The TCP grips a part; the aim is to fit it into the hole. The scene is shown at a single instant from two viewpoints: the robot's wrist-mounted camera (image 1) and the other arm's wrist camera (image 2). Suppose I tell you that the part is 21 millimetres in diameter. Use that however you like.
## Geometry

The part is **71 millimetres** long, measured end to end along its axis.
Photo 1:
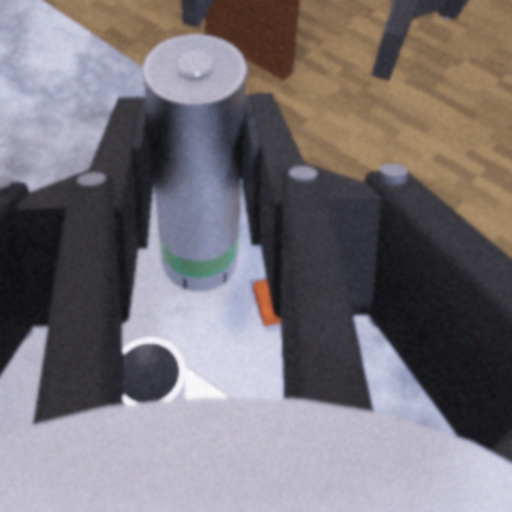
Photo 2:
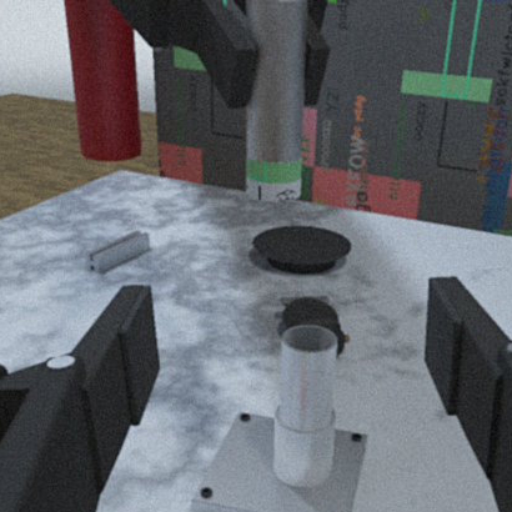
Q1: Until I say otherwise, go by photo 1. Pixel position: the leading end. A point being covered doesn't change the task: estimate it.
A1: [199, 258]
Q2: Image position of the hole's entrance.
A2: [148, 372]
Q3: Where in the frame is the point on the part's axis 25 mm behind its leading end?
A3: [198, 202]
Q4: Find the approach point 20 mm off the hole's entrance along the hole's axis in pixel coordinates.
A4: [143, 343]
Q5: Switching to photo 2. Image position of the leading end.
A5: [273, 193]
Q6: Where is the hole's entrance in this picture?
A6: [309, 338]
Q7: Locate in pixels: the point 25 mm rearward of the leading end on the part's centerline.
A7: [274, 129]
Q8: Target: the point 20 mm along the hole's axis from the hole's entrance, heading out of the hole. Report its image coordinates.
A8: [311, 299]
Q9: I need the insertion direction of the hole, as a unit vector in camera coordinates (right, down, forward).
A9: [-0.05, 0.89, 0.46]
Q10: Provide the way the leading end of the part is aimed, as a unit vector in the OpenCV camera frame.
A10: [-0.04, 0.89, 0.45]
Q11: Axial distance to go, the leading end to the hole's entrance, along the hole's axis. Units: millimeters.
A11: 68.9 mm
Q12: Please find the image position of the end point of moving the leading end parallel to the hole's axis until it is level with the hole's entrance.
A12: [269, 344]
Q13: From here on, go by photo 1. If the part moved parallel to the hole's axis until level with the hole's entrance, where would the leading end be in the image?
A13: [202, 373]
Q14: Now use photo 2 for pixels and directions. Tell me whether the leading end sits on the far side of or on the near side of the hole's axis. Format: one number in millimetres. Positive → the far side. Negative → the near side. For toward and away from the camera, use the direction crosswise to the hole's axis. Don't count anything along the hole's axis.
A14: -6.7
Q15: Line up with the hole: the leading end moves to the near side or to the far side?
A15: Far side
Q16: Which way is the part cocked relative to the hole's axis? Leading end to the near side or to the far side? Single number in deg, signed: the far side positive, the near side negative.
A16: -1
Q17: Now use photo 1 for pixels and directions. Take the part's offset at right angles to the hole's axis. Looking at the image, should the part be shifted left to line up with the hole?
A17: Yes
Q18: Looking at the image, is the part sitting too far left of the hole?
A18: No
